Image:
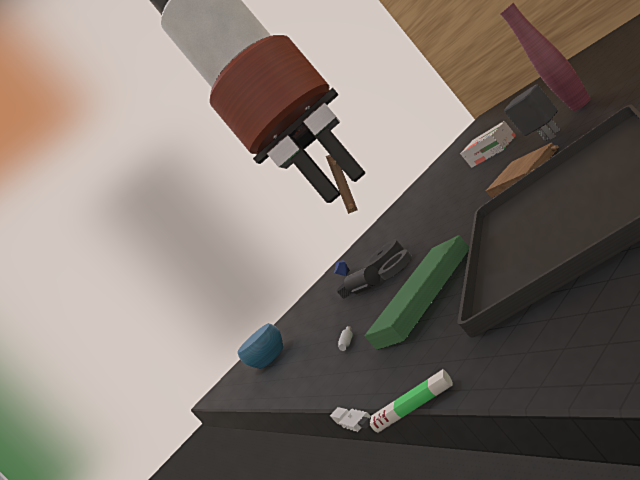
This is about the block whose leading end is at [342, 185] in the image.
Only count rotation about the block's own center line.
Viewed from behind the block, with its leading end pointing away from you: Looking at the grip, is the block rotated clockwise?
No

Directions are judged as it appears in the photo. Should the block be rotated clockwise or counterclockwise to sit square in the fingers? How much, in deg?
19° counterclockwise
